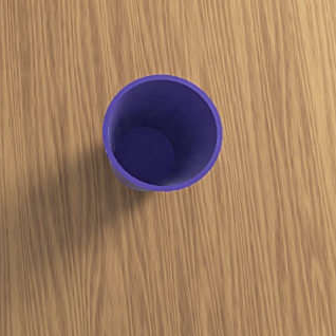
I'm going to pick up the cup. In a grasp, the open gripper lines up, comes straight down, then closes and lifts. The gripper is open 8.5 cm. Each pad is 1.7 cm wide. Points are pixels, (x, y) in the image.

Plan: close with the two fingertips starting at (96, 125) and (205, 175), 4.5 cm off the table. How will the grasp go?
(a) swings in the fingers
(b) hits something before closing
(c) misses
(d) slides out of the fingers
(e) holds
e
